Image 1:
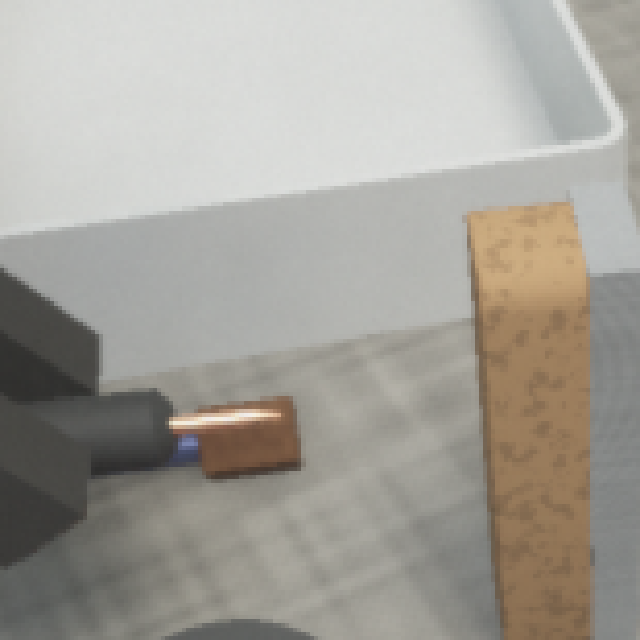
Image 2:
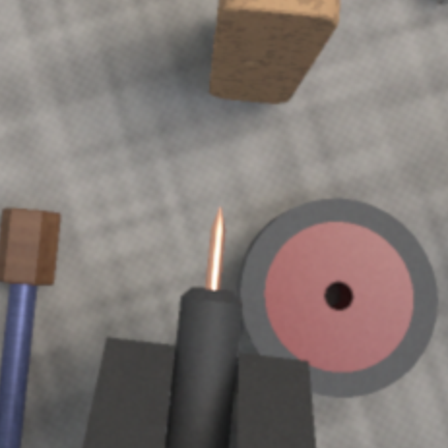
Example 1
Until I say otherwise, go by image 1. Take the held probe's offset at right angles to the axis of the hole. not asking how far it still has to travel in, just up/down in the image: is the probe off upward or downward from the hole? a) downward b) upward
b

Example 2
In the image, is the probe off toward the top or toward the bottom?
Top

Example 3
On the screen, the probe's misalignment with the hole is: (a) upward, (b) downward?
(a) upward
